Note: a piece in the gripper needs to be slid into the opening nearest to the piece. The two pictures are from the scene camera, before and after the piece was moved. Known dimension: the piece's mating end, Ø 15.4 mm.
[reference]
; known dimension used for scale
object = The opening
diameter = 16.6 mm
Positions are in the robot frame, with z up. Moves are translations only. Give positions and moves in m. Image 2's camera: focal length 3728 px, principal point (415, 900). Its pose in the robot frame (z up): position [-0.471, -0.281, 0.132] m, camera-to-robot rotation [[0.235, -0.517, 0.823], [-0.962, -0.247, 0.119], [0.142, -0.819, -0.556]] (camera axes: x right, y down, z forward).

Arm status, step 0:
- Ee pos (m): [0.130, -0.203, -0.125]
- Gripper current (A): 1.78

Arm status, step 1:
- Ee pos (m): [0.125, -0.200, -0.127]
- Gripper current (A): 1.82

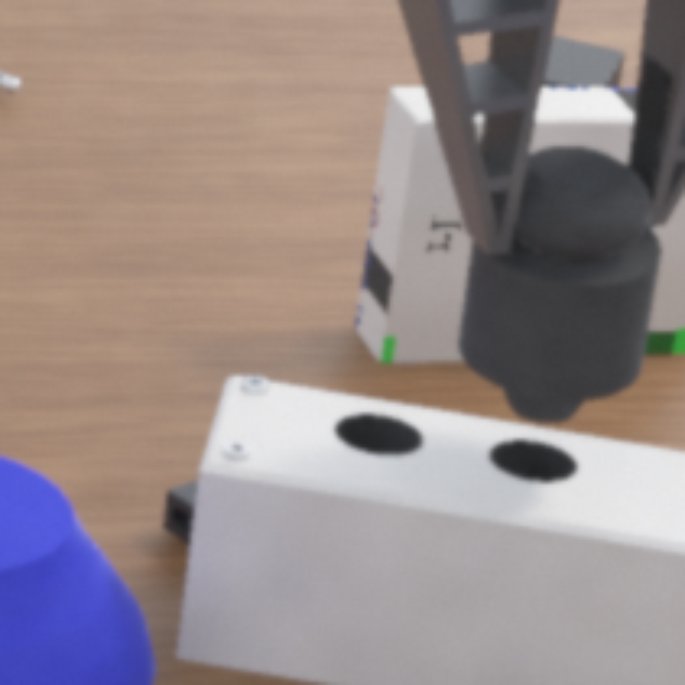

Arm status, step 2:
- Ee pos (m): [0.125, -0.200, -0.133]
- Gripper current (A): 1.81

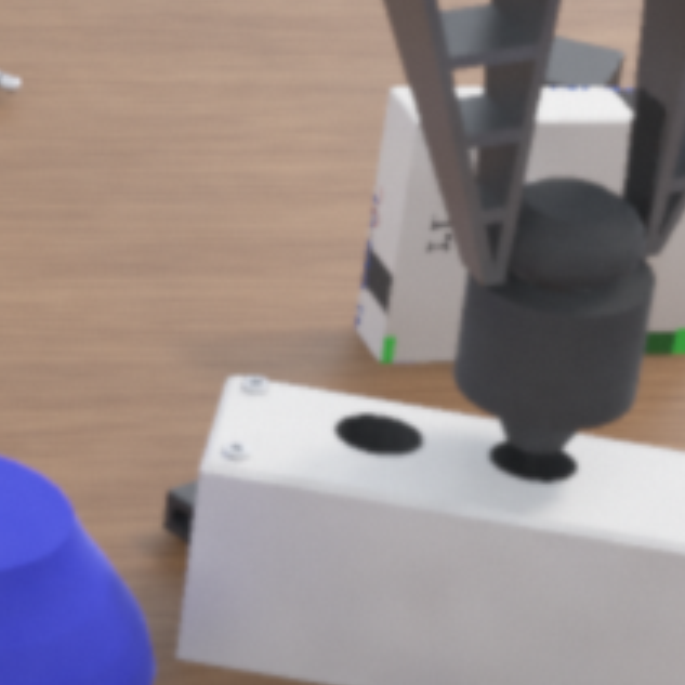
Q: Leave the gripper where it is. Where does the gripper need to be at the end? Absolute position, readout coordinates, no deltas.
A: [0.125, -0.200, -0.133]
